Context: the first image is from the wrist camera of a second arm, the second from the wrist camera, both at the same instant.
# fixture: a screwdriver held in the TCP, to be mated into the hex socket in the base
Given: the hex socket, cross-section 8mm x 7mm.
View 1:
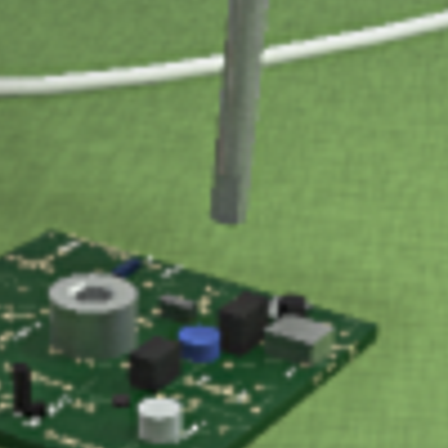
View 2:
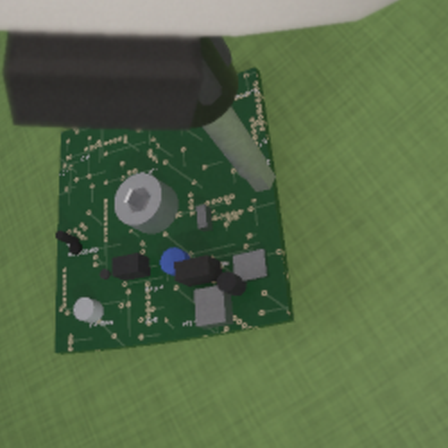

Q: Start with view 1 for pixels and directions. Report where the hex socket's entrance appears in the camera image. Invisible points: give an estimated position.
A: (93, 292)
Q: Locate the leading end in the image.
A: (227, 221)
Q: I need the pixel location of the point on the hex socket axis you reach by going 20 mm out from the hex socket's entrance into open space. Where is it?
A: (91, 191)
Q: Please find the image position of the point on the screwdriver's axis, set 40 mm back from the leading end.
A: (246, 18)
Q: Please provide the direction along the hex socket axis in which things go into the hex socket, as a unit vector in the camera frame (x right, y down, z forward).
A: [-0.07, 0.84, 0.54]
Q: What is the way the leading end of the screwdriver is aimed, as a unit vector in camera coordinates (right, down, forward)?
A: [-0.13, 0.89, 0.43]
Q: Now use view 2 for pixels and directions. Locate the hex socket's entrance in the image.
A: (137, 198)
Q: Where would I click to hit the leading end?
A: (262, 179)
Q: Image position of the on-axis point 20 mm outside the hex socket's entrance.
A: (97, 176)
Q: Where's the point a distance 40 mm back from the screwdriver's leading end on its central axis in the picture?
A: (215, 114)
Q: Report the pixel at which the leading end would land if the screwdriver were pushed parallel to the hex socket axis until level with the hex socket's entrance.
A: (265, 182)
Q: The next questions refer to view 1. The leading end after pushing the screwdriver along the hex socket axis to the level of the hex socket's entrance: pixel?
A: (227, 230)
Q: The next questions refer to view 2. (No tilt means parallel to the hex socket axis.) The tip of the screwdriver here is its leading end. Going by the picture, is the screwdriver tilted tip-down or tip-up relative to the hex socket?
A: tip-down
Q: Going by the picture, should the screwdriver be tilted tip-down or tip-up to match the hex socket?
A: tip-up
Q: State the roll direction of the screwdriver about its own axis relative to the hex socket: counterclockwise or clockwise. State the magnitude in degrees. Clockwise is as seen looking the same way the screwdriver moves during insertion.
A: clockwise, 1 degree
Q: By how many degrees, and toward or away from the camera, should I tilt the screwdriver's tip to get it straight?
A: 6 degrees, toward the camera.
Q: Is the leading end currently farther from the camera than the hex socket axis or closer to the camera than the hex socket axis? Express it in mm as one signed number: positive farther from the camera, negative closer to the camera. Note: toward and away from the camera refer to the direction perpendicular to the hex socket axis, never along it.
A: -31.9
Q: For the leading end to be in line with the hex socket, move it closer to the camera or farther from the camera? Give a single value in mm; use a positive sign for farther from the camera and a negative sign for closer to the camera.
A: 31.9
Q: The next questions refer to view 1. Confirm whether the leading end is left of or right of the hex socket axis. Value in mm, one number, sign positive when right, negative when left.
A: 25.6
